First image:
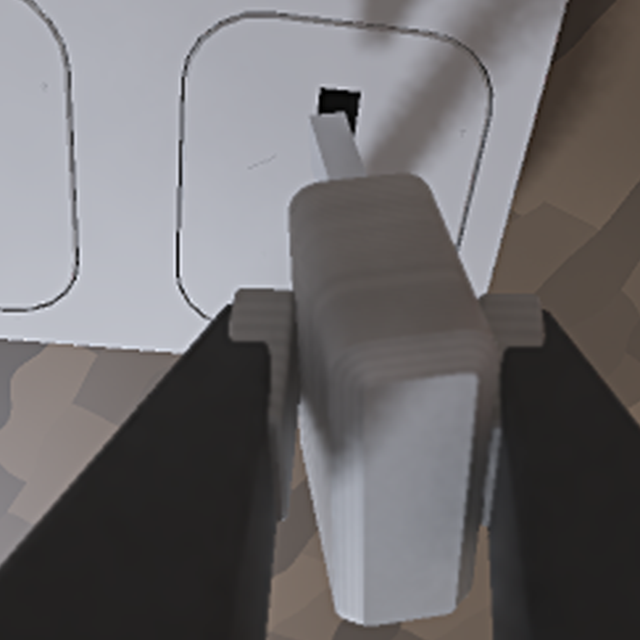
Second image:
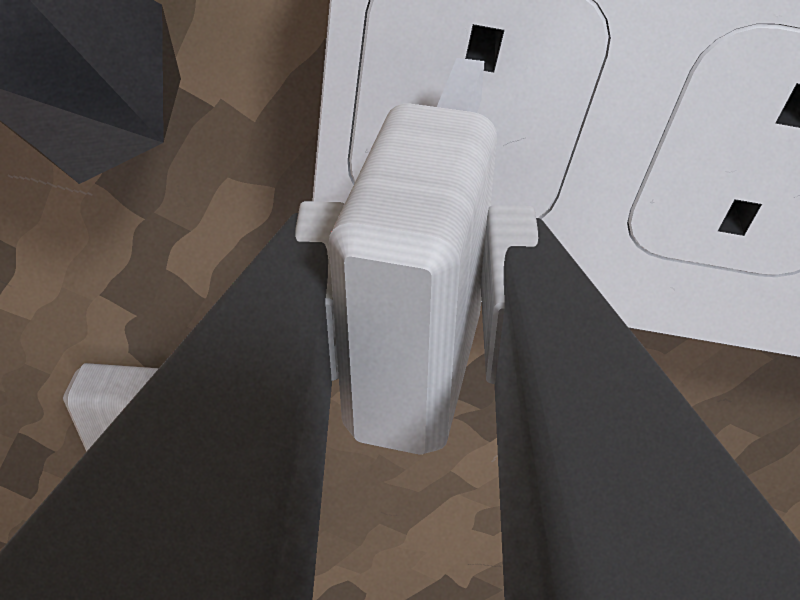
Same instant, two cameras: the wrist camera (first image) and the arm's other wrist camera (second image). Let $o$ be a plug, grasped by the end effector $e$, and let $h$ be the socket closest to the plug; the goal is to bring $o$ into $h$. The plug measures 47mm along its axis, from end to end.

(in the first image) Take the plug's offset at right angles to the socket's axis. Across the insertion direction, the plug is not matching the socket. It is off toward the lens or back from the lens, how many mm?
Toward the lens, 1 mm.

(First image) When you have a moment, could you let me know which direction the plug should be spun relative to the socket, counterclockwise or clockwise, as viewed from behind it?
Clockwise

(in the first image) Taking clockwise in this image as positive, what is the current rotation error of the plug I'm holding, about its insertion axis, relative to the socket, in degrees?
-8°

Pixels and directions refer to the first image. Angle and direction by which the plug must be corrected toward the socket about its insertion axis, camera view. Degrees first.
8° clockwise

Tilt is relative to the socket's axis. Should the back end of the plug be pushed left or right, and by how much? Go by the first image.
Left, 8°

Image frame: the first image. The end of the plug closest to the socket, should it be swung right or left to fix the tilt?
It should be swung right.
